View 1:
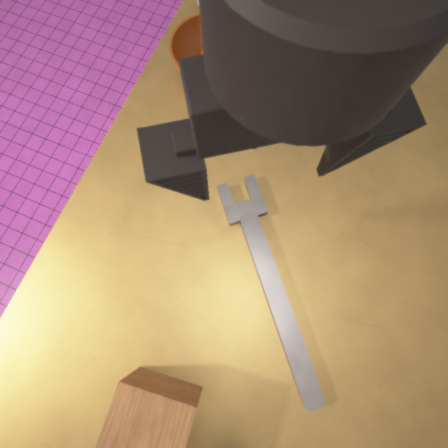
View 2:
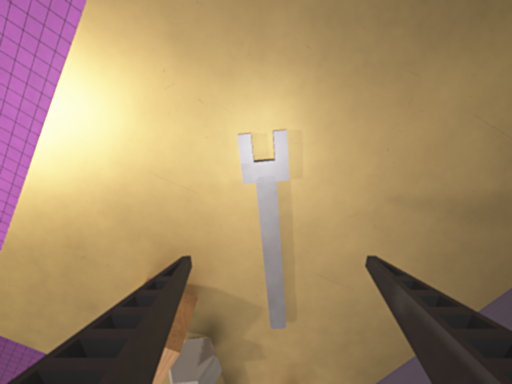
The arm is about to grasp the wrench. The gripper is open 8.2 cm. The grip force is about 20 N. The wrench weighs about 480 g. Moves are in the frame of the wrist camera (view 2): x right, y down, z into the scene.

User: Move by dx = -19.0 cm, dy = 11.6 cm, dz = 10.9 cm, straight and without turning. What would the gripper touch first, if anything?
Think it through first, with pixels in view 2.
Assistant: Path of the gripper's tip: [278, 260] to [73, 342]
Height above the table: 11.8 cm to 5.6 cm
After 21.4 cm, a finger hits the cube at [137, 338].
Answer: The cube

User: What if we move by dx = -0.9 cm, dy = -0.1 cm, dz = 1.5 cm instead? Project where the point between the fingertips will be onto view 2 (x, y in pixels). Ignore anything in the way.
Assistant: [258, 249]

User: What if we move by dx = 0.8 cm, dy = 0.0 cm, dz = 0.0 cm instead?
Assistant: [295, 260]

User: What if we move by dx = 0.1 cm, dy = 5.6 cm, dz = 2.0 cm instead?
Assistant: [277, 349]

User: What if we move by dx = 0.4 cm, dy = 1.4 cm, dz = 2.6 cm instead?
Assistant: [280, 271]

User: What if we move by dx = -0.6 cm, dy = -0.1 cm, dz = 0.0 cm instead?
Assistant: [264, 259]

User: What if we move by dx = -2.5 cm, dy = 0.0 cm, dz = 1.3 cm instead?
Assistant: [229, 253]

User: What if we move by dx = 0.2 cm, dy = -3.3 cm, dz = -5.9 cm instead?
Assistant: [324, 187]
